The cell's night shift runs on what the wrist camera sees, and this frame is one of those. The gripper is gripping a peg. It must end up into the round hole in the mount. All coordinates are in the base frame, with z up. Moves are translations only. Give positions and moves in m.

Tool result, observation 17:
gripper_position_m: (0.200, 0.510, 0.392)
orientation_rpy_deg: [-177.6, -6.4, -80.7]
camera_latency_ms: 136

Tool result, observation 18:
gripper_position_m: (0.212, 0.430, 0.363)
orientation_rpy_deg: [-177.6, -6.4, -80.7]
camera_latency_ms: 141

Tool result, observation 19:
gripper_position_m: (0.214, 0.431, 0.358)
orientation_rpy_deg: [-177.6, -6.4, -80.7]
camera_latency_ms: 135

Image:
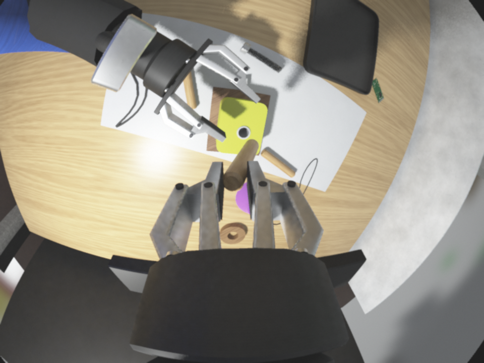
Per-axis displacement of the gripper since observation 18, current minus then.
(0.002, 0.001, -0.005)
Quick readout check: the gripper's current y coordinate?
0.431
